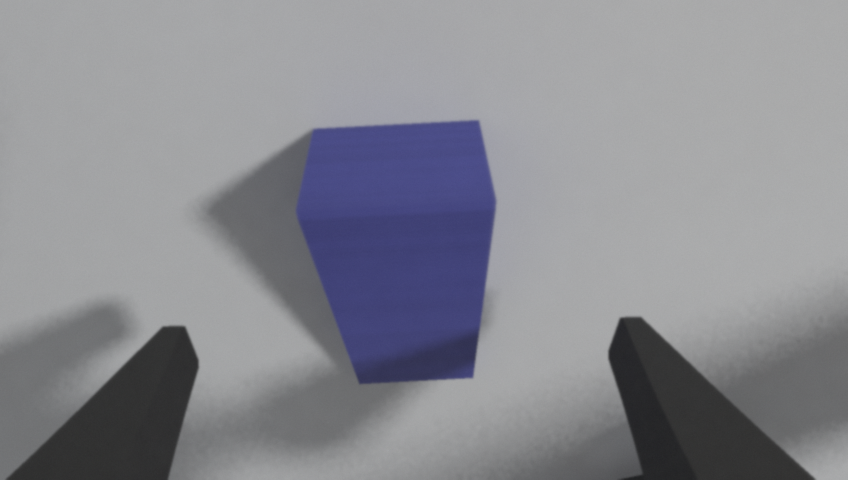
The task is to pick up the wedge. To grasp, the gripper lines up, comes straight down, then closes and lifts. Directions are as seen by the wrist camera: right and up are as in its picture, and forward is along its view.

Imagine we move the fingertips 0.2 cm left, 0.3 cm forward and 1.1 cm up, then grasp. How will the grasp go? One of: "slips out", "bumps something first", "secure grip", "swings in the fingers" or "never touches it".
secure grip
